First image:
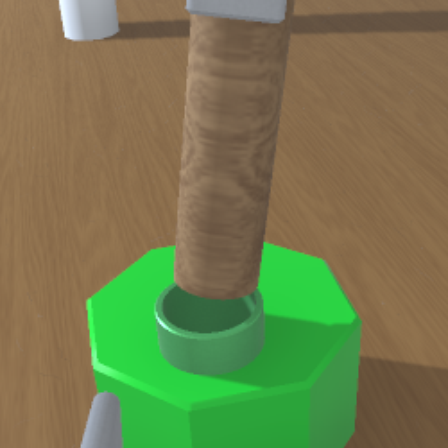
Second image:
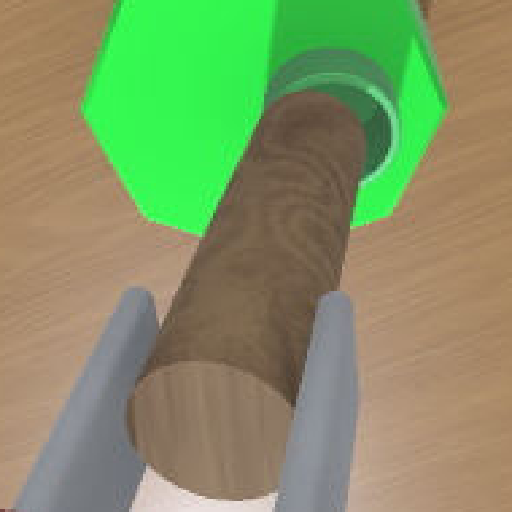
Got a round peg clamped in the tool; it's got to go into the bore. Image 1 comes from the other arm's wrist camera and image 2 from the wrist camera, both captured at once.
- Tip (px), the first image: [216, 278]
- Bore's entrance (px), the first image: [208, 303]
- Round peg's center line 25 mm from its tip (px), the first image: [224, 193]
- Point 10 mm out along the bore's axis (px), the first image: [206, 273]
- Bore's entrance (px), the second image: [331, 136]
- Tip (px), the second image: [310, 143]
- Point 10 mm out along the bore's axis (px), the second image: [333, 161]
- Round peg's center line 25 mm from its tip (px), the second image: [291, 199]
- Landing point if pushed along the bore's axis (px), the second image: [310, 131]
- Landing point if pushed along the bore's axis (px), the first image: [217, 293]
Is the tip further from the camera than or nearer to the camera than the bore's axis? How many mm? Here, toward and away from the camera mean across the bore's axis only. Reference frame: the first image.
4.1 mm further
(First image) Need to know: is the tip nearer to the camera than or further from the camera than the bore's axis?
Further
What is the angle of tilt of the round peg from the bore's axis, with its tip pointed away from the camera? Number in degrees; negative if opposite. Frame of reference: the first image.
-7
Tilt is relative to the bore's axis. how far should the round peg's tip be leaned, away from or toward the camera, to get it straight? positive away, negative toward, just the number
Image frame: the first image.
+7°
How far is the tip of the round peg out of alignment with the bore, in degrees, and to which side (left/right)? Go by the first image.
9 degrees, left
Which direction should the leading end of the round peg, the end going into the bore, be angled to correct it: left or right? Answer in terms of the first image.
right
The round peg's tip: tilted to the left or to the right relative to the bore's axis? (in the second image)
Right
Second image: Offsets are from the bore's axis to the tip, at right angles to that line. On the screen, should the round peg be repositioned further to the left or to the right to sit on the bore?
It should be repositioned further to the right.
